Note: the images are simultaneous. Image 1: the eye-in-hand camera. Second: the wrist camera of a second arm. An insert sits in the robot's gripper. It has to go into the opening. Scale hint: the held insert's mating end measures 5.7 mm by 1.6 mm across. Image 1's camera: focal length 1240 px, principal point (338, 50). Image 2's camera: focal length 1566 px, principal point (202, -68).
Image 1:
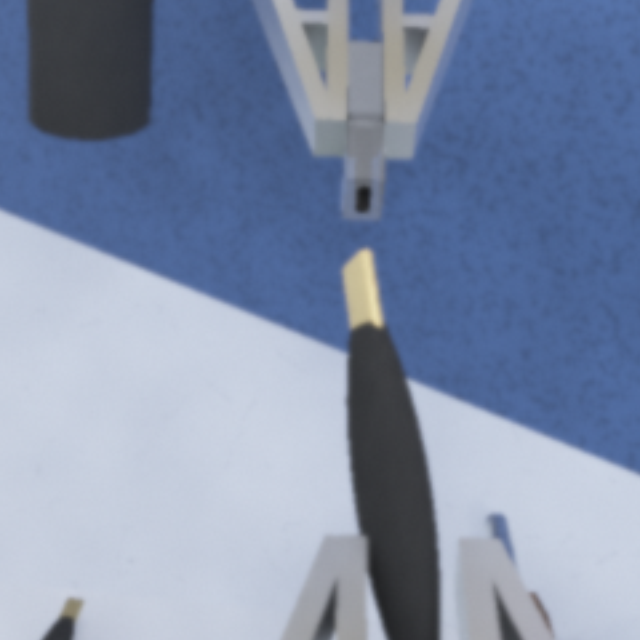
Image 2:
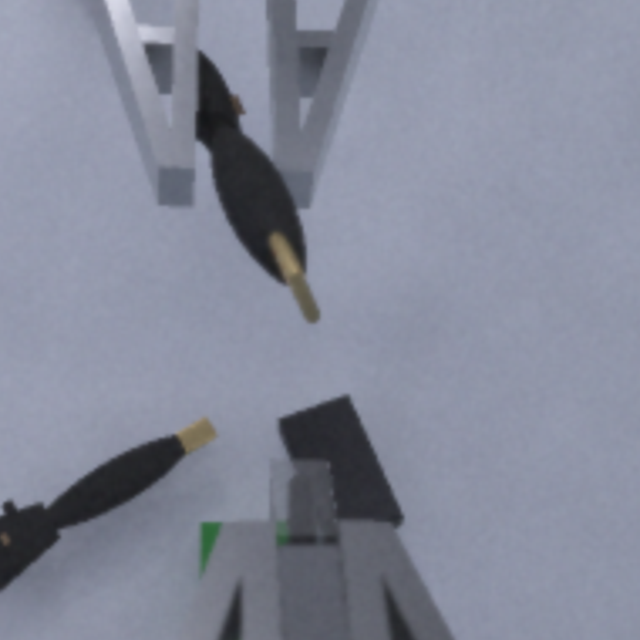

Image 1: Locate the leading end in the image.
(357, 260)

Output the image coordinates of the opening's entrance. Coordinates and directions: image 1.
(363, 199)

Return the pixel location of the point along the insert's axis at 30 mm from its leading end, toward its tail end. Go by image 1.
(399, 537)

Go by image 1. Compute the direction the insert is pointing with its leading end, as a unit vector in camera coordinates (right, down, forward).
[-0.13, -0.82, 0.56]

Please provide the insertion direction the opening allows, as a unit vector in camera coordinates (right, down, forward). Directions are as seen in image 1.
[0.02, -0.75, 0.66]

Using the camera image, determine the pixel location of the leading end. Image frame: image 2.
(305, 298)

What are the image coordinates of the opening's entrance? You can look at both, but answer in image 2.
(298, 504)

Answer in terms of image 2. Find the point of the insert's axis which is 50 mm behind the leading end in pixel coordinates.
(217, 123)

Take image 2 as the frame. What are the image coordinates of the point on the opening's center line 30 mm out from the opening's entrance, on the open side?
(281, 309)

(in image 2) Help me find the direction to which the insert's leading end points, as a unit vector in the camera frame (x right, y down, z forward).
[0.15, 0.20, -0.97]

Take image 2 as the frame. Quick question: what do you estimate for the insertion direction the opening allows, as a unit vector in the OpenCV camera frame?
[0.00, 0.32, -0.95]

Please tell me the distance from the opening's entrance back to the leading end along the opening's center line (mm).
15 mm

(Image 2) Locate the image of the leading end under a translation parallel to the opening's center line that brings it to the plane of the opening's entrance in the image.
(316, 399)

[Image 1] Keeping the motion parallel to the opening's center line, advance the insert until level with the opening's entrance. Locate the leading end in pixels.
(357, 150)

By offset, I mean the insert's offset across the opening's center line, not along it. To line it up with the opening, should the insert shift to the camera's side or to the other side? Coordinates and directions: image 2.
the other side

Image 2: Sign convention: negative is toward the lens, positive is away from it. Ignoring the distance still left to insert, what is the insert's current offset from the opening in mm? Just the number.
-10

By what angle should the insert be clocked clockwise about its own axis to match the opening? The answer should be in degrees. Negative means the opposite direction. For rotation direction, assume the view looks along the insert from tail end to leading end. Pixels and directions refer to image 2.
-21.8

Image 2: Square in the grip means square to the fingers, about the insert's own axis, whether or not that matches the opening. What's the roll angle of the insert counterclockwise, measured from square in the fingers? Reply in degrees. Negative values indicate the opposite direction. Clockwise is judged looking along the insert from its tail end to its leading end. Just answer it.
-24.0

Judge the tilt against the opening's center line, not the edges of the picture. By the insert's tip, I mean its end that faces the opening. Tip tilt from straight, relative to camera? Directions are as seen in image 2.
5.9° toward the camera.

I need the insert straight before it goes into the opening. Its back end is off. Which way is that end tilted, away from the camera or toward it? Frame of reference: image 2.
Away from the camera.

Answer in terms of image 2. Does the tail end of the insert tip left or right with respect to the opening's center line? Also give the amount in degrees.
left, 9.3°

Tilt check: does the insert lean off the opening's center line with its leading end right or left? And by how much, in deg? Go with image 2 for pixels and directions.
right, 9.3°

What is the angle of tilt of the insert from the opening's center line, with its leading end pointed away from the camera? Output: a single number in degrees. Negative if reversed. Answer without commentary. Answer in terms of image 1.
-7.3
